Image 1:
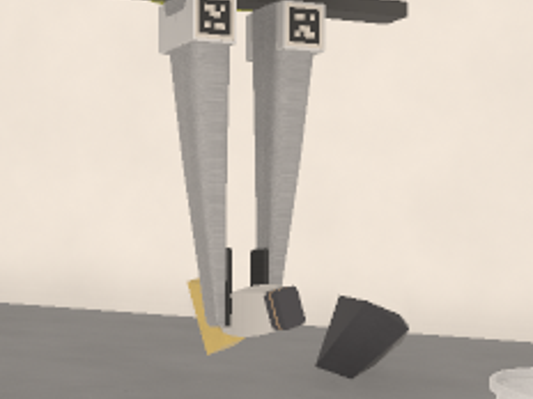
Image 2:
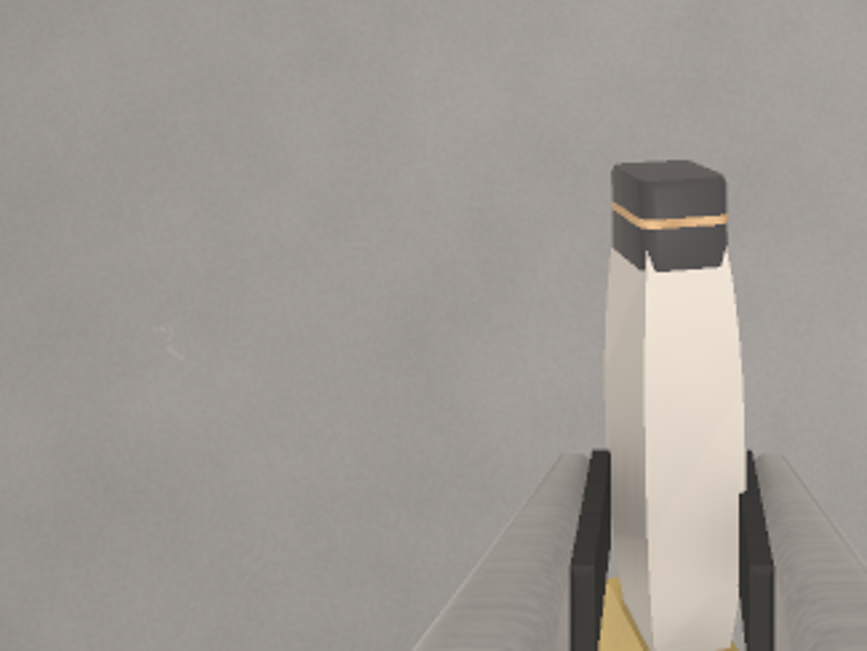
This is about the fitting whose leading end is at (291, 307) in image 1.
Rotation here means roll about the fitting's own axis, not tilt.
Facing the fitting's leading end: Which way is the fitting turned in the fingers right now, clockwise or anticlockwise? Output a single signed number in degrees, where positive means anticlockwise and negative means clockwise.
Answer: 17
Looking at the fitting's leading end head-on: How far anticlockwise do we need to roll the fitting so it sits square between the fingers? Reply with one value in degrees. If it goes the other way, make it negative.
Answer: -17
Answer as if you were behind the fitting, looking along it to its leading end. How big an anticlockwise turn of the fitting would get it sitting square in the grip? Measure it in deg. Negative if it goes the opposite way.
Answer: 17
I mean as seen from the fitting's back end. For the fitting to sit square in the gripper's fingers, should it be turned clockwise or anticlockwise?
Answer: anticlockwise
